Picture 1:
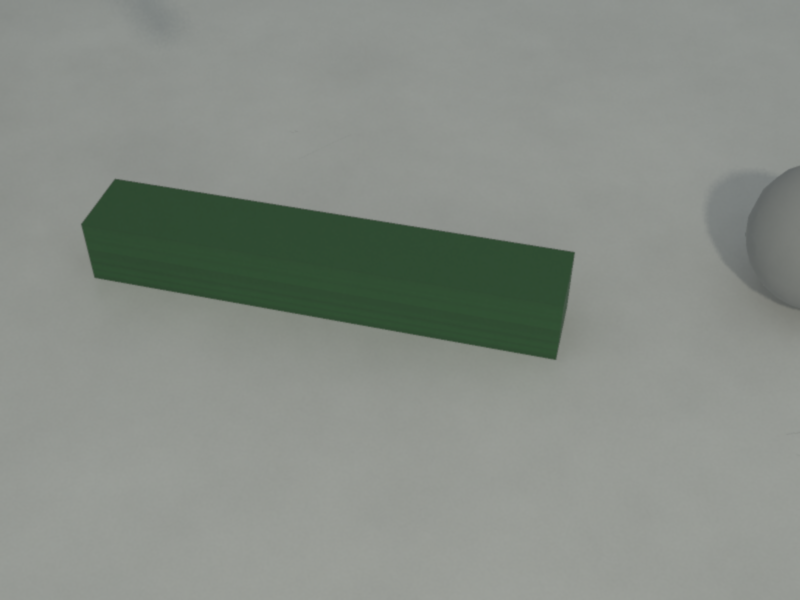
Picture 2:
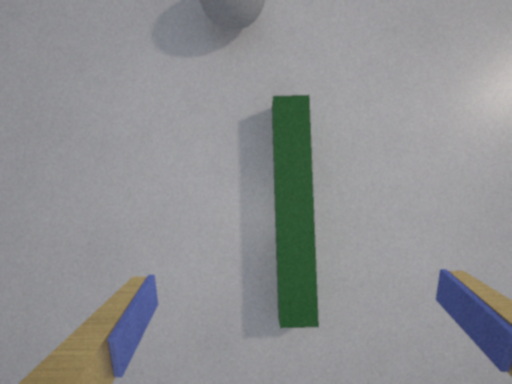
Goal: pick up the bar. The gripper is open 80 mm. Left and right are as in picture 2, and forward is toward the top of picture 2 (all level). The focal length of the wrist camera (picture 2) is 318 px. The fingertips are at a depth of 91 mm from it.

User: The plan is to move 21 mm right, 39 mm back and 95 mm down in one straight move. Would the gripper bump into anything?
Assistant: No.
